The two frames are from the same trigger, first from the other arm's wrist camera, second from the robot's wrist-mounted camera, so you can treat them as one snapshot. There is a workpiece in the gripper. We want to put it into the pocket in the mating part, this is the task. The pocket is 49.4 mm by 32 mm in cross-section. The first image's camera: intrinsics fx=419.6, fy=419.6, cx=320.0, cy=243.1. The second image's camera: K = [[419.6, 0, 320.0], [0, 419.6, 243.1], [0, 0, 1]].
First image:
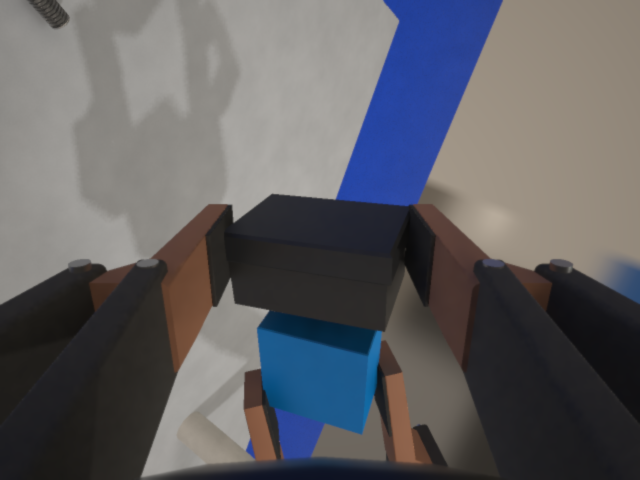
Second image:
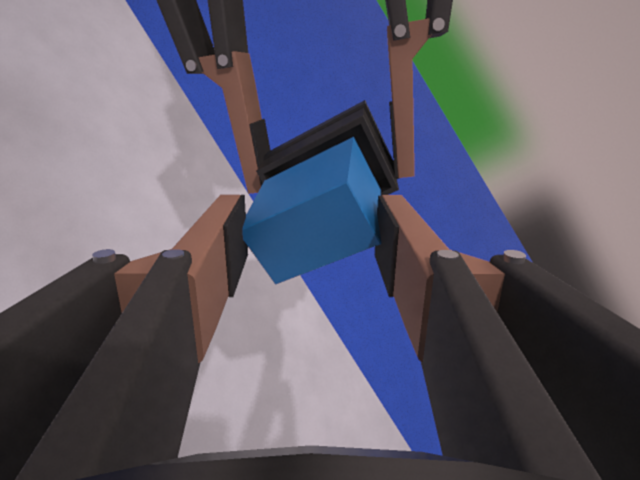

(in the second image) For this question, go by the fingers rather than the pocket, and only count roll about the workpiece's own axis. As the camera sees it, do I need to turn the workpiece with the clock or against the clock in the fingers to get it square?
with

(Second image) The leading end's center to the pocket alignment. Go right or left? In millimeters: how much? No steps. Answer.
1.8 mm right

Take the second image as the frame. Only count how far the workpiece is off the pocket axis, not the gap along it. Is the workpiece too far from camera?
No

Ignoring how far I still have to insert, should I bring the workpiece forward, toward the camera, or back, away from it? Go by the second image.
I should bring it back.

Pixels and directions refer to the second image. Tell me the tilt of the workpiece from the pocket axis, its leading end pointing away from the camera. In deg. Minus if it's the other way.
-5

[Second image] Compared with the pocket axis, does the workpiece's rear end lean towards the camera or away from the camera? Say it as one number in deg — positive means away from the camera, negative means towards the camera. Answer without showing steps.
+5

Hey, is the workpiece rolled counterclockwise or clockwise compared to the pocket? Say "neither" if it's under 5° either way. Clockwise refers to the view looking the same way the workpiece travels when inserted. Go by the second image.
neither
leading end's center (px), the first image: x=321, y=318
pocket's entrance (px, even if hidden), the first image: x=323, y=289
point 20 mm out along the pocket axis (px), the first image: x=325, y=331
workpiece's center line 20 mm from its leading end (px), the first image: x=321, y=356
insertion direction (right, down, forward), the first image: [-0.03, -0.90, -0.44]
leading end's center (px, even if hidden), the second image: x=322, y=184
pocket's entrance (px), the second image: x=327, y=180
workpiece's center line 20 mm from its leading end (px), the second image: x=316, y=205
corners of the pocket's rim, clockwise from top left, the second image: x=263, y=173, x=360, y=123, x=391, y=187, x=297, y=230
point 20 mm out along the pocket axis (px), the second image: x=323, y=196
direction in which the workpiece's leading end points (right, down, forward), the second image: [0.11, -0.53, 0.84]
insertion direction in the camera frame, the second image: [0.09, -0.46, 0.88]
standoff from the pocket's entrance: 11.7 mm
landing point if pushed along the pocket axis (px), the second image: x=324, y=176
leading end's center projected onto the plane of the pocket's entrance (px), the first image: x=320, y=292

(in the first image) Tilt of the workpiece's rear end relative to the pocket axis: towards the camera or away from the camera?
away

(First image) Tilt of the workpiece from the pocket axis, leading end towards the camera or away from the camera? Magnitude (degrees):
4° towards

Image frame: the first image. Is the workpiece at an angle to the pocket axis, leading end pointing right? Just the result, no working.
yes

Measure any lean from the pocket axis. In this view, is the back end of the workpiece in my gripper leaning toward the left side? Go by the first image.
Yes
